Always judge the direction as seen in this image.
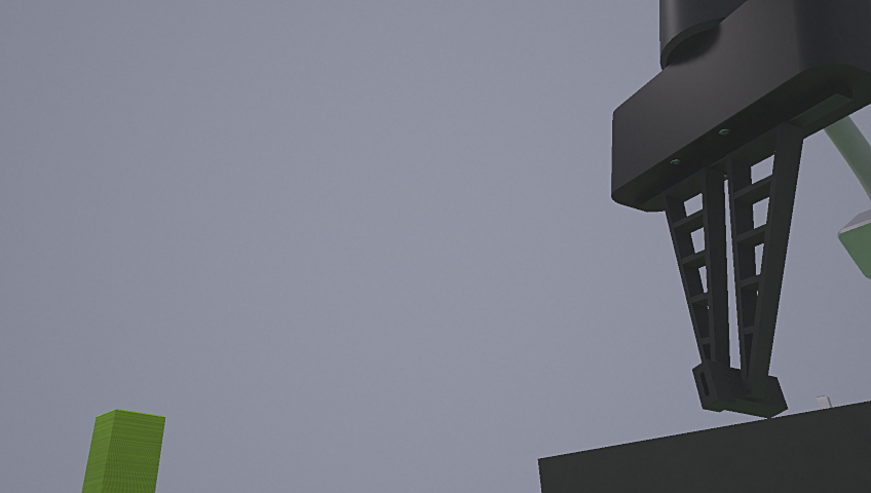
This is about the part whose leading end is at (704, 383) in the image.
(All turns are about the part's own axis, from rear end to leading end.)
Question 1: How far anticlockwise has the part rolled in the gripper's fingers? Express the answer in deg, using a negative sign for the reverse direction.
18

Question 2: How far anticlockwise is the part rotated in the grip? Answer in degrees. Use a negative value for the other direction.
18
